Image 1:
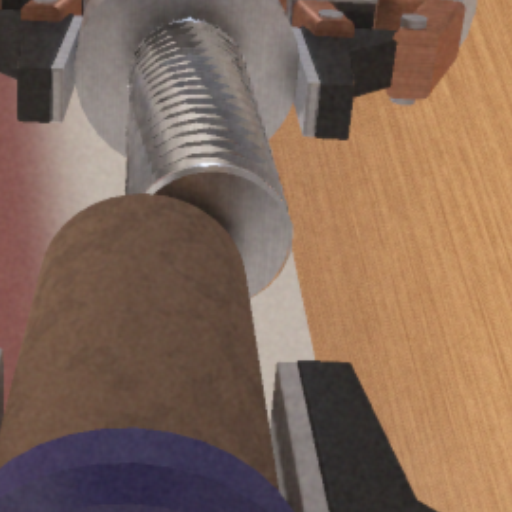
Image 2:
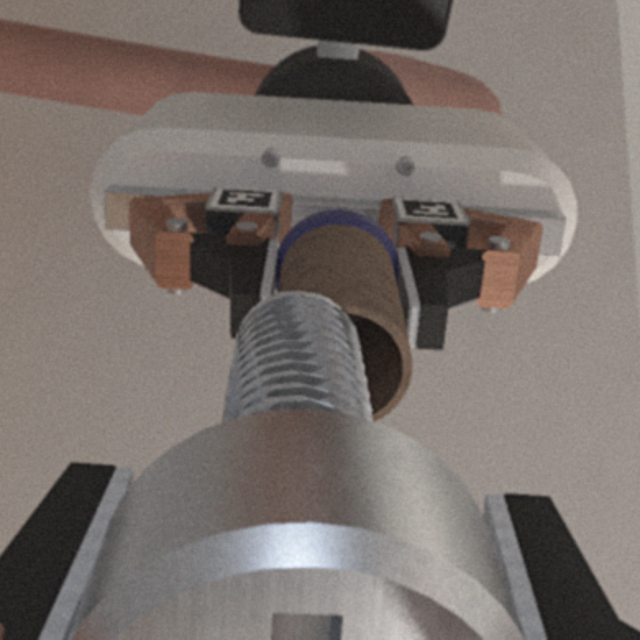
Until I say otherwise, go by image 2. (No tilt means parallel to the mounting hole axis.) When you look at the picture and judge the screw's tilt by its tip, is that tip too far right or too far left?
The tip is too far left.
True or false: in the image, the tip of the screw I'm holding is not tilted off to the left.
False
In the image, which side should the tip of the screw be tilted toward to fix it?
Right
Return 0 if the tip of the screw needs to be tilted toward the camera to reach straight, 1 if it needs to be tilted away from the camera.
0
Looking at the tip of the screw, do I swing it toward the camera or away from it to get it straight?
Toward
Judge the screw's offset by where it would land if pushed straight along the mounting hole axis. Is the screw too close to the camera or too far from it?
Too close
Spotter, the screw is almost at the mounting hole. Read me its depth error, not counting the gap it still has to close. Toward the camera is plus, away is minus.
+5.4 mm
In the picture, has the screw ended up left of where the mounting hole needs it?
Yes
